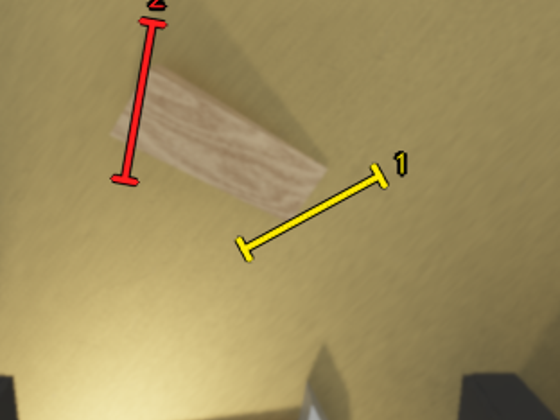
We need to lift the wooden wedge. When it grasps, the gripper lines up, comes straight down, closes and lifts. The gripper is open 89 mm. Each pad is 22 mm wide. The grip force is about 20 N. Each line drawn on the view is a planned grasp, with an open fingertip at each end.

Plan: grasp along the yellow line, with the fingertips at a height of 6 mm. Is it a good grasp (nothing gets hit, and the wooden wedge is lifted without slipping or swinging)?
No.
